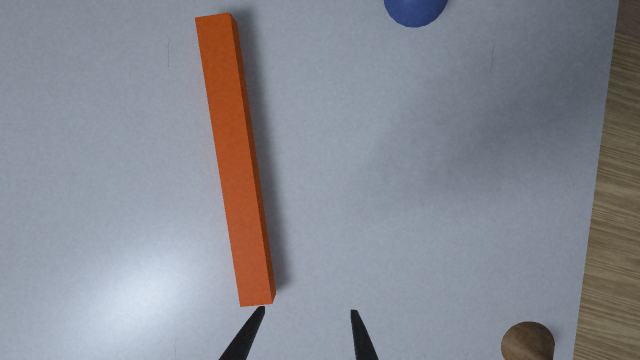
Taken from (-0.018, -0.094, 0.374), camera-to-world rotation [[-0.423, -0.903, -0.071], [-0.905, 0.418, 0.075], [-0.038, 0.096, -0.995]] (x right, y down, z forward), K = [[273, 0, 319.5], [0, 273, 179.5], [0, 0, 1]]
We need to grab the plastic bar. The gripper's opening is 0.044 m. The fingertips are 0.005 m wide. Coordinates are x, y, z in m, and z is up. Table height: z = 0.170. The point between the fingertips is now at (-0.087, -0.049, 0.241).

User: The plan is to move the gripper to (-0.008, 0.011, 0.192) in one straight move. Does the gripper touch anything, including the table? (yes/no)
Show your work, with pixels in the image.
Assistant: Path of the gripper's tip: (307, 311) to (186, 204)
Height above the table: 0.071 m to 0.022 m
Nothing is in the way.
Answer: no

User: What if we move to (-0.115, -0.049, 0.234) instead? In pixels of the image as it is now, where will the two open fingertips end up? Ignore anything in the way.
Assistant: (290, 347) and (370, 350)

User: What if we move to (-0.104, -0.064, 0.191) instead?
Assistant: (311, 283) and (375, 285)

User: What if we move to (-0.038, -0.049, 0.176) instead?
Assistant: (257, 202) and (316, 204)

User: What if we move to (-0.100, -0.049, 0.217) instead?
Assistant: (284, 306) and (357, 309)

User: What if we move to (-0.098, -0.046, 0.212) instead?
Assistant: (279, 301) and (349, 303)

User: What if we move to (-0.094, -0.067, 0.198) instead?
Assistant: (308, 272) and (374, 275)
